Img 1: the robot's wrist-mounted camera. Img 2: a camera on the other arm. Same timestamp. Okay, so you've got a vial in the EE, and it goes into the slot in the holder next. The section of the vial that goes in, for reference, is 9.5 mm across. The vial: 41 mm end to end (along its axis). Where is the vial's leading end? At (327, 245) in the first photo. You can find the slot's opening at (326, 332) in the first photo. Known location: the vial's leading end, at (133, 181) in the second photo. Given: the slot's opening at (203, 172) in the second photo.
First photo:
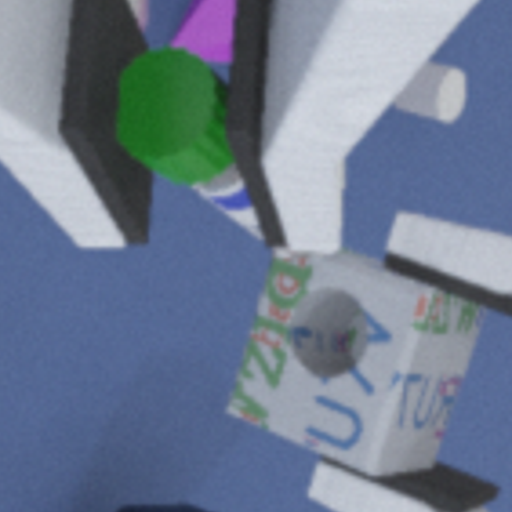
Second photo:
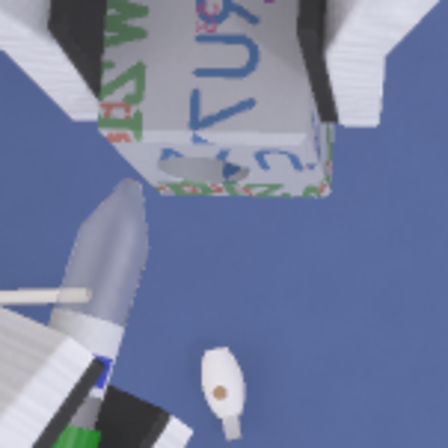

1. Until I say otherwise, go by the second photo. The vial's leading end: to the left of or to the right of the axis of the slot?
left

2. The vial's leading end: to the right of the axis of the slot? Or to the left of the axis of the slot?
left

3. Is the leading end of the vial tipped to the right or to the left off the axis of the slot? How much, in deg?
13° right

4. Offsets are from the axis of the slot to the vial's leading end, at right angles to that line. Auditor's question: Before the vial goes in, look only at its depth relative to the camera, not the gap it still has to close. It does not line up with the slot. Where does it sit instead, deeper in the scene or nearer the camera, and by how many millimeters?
Deeper in the scene, 6.5 mm

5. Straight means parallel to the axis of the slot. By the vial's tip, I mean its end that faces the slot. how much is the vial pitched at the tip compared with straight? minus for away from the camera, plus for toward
+4°

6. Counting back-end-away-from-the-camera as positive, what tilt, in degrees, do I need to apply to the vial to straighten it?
-4 degrees

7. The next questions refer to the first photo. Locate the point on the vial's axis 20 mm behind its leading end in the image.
(259, 186)

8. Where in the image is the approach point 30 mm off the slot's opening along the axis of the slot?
(198, 318)

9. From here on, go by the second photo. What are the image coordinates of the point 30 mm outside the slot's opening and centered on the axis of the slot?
(191, 390)

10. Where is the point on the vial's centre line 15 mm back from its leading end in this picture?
(100, 282)

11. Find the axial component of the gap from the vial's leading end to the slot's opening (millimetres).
0.4

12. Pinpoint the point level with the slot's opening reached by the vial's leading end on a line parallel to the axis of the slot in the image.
(133, 178)

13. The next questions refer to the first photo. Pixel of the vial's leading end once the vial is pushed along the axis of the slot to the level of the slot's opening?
(328, 246)

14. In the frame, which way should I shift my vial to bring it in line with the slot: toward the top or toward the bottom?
bottom
